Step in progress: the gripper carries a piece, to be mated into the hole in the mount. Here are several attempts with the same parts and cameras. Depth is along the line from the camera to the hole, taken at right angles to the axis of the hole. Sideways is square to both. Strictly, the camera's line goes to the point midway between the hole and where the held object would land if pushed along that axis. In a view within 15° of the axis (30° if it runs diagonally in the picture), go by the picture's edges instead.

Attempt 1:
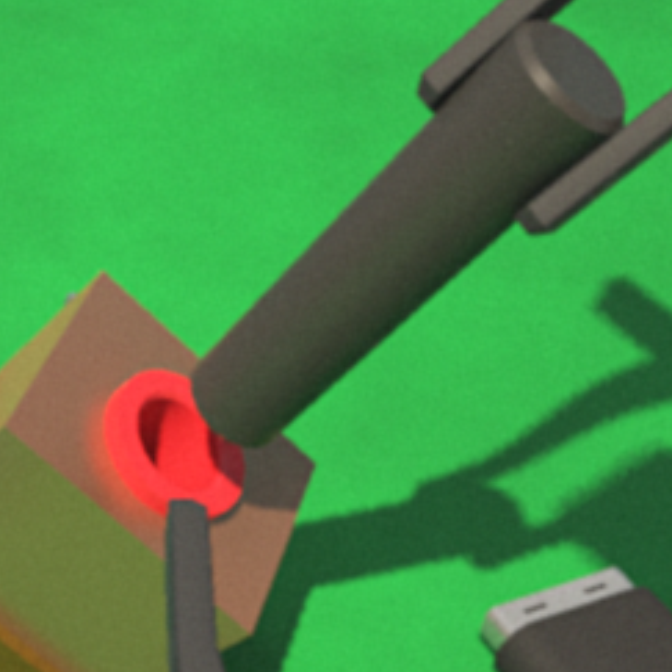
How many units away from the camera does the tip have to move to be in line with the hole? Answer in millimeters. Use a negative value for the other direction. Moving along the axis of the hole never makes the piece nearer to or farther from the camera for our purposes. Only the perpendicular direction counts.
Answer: 0.1
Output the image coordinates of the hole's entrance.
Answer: (182, 441)

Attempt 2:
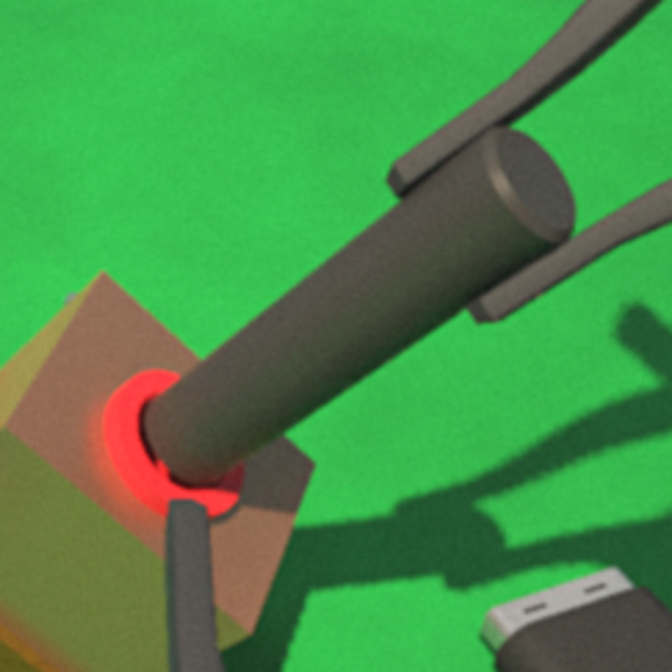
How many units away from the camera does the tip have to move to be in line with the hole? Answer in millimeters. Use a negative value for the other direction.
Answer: 0.1
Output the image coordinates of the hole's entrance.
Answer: (182, 441)

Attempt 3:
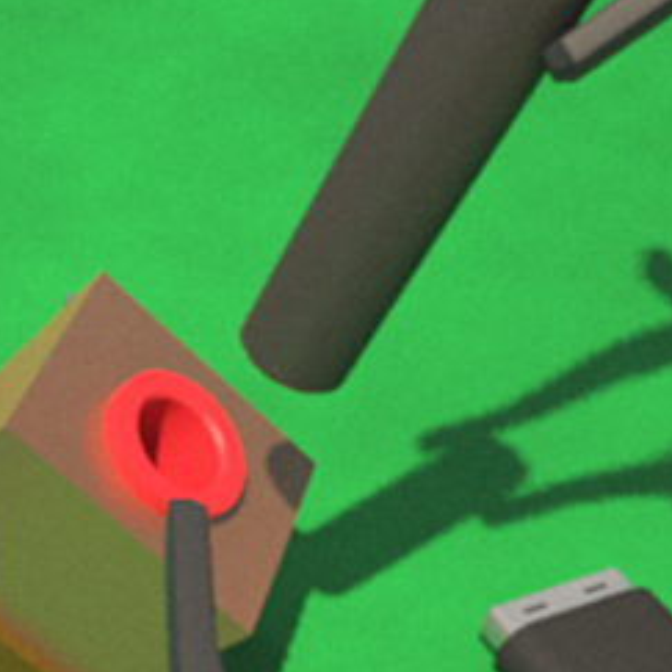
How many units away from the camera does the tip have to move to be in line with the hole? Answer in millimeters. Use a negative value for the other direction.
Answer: 4.8
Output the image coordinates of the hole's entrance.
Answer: (182, 441)

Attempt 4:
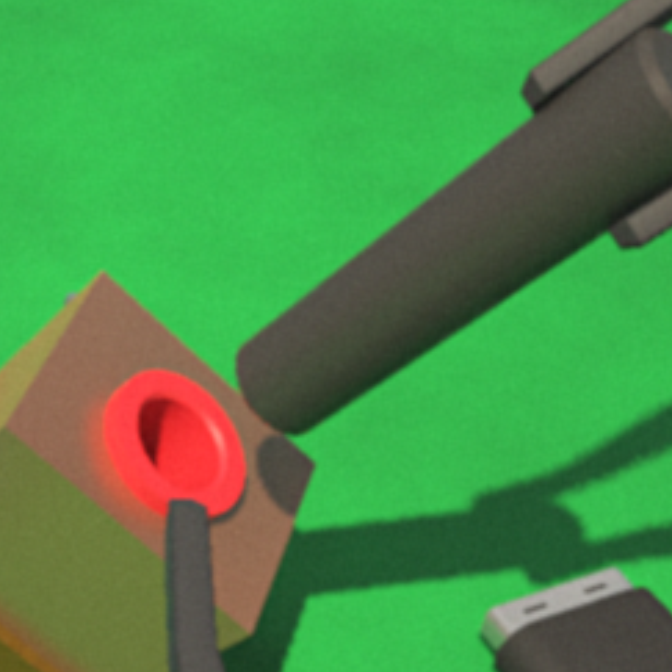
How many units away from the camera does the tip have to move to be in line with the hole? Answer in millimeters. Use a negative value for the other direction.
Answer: -0.8
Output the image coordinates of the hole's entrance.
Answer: (182, 441)

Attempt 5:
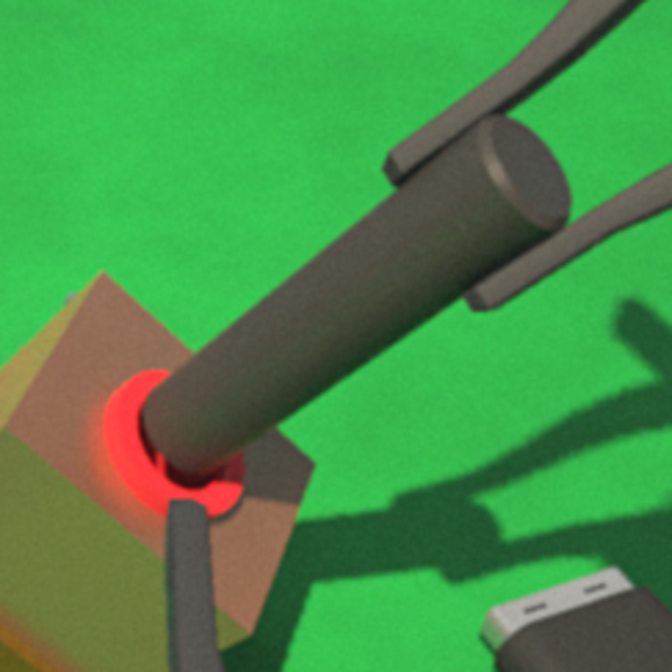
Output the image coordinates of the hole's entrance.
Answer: (182, 441)

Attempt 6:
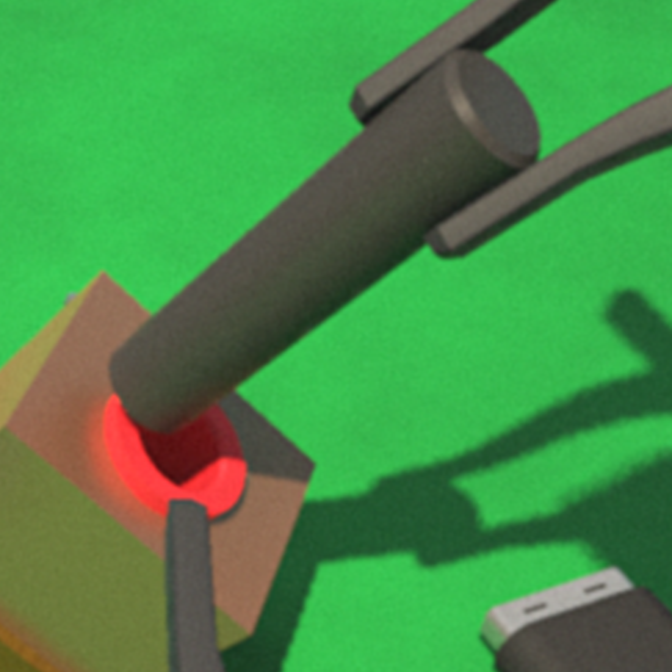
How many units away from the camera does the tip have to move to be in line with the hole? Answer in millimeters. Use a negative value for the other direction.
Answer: 2.6
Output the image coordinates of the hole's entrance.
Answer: (182, 441)

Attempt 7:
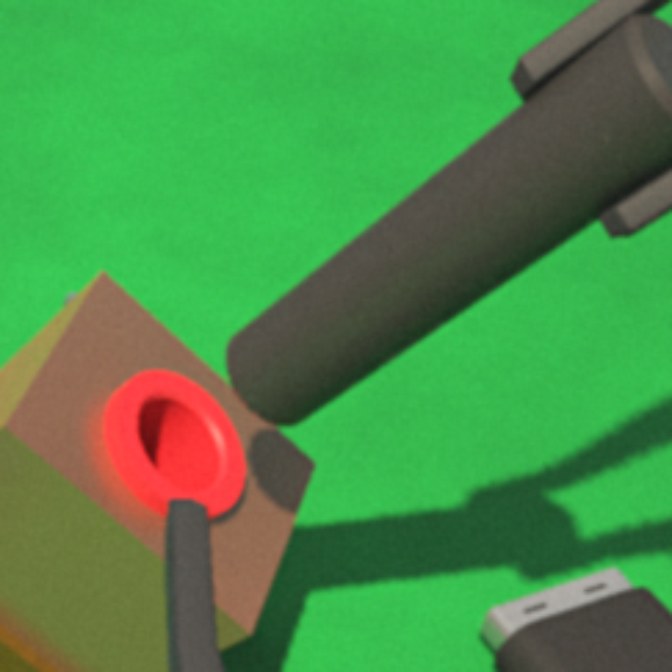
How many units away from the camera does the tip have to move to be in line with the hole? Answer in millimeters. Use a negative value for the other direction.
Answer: 0.0
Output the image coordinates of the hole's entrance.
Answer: (182, 441)

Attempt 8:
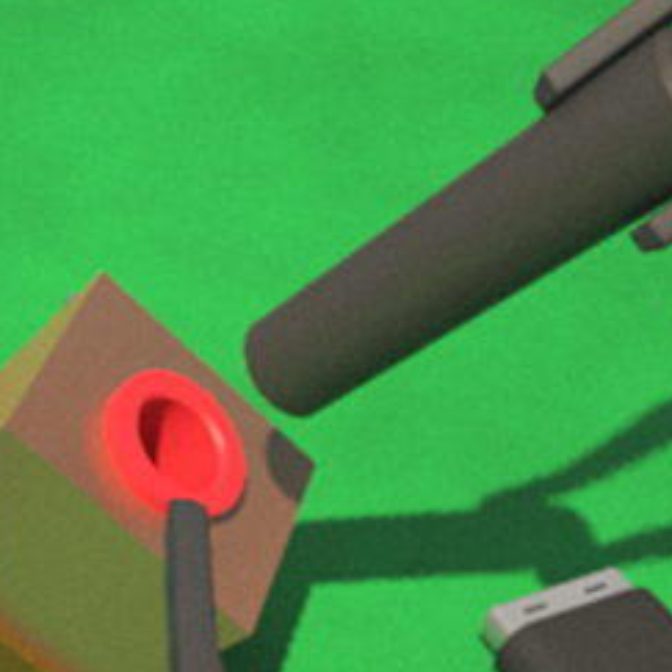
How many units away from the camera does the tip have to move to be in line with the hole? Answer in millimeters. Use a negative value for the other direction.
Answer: -3.1
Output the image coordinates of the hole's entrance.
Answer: (182, 441)
